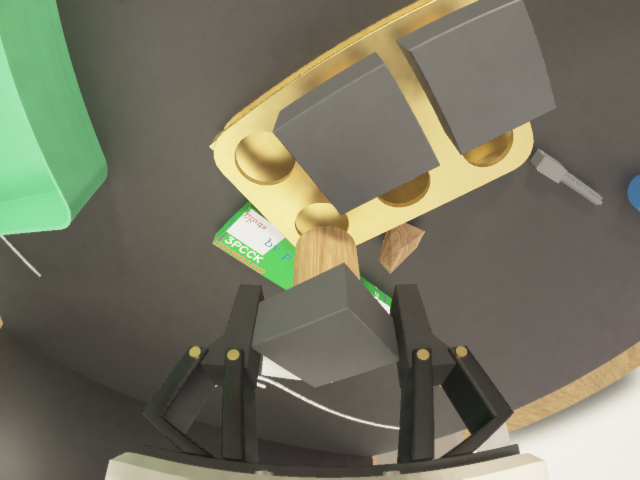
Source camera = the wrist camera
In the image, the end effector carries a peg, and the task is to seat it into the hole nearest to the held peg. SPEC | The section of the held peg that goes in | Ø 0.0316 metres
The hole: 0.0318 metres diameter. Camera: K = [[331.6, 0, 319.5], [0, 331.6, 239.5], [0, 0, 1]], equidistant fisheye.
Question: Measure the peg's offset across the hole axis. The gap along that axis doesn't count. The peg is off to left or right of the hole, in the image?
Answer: Right
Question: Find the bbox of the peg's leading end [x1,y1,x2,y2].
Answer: [295, 225, 355, 271]
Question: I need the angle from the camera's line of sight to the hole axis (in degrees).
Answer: 39.8°
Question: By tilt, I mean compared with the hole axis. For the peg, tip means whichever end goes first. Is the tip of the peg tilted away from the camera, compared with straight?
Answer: Yes
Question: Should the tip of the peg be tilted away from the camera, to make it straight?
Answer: No
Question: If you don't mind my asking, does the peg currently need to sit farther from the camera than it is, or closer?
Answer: farther
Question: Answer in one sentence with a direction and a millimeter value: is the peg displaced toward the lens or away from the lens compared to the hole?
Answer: It is displaced 3.7 mm toward the lens.
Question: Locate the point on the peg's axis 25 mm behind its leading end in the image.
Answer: (326, 285)
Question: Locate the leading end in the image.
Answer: (325, 250)
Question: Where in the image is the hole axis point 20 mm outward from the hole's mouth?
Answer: (321, 248)
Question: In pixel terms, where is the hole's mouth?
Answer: (321, 224)
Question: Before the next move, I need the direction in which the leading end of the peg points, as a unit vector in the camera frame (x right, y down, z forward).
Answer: [0.00, -0.64, 0.77]
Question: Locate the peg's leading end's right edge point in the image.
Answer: (356, 250)
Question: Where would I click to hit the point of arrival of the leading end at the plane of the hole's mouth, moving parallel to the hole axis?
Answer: (325, 219)
